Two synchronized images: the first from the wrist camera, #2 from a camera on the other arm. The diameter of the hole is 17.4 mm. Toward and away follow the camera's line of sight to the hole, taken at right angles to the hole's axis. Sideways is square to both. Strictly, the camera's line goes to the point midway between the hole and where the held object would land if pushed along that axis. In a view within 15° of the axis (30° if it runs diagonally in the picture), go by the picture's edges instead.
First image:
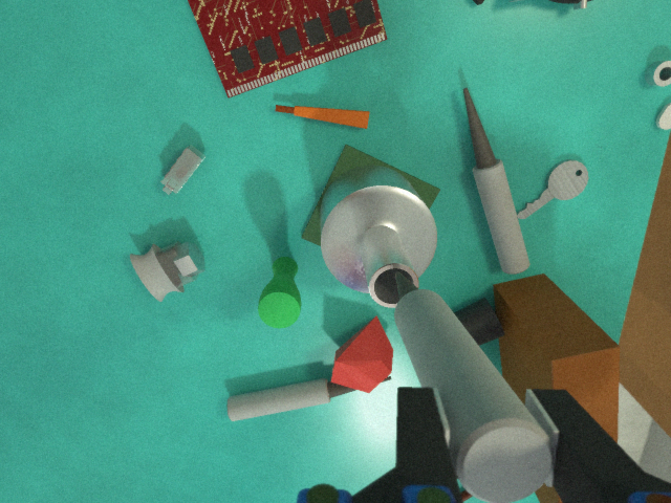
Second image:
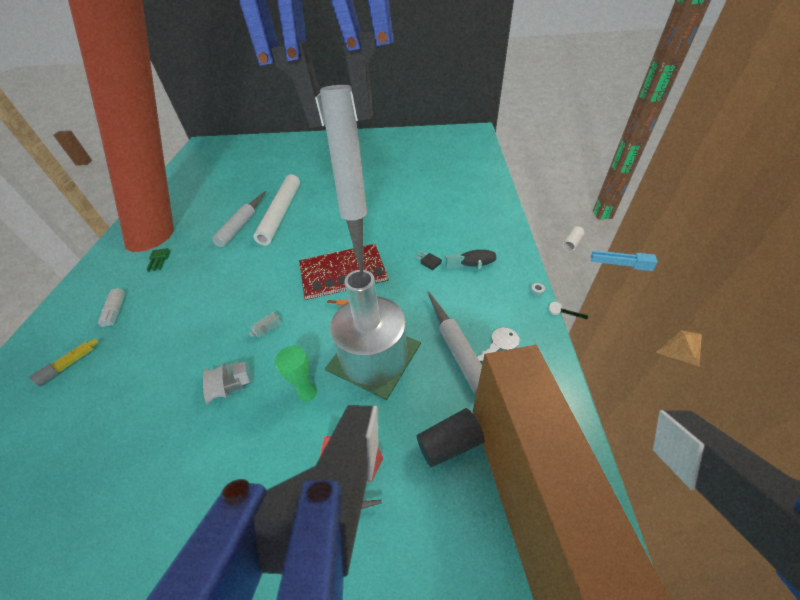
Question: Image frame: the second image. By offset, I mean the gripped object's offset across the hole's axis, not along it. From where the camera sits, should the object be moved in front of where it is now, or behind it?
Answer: in front
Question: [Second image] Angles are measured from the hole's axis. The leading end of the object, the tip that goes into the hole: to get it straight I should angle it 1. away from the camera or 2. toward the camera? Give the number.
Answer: 1
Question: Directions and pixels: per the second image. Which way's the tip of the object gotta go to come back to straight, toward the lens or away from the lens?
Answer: Away
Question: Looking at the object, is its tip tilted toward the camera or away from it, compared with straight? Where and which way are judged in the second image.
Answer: toward
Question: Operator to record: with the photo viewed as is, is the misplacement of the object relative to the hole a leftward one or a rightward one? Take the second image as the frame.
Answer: Rightward
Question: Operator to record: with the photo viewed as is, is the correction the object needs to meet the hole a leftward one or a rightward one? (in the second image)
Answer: Leftward
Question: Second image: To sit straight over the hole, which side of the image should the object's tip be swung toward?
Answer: Right
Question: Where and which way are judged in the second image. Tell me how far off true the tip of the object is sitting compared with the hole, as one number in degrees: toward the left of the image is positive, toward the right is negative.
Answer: 2.0°
